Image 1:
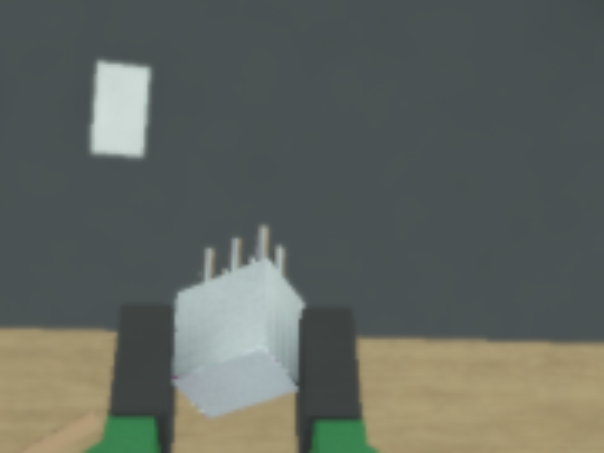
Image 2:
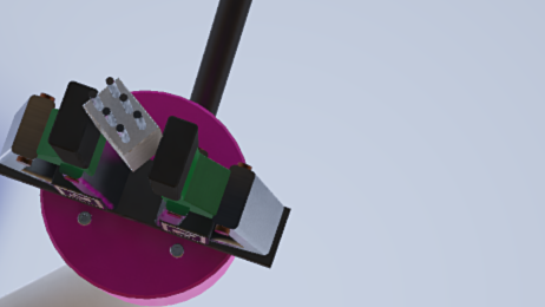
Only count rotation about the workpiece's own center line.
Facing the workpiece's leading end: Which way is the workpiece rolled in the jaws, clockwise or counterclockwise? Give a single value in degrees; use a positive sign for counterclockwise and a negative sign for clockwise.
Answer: -31.9

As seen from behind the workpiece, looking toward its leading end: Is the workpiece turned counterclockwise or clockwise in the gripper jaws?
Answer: counterclockwise

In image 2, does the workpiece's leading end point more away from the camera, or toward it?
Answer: toward

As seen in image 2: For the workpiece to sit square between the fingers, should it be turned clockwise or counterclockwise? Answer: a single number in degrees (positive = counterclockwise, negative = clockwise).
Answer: 31.9
